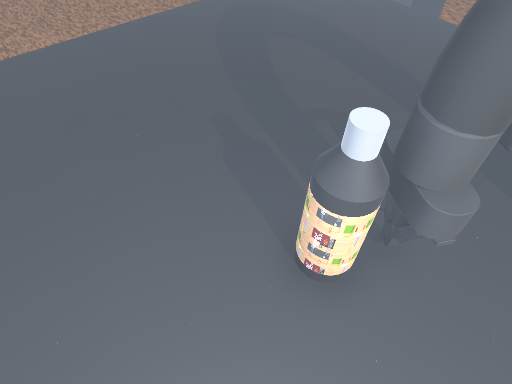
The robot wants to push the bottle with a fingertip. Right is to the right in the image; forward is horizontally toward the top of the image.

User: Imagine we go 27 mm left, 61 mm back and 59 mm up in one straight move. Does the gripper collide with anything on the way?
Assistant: Yes
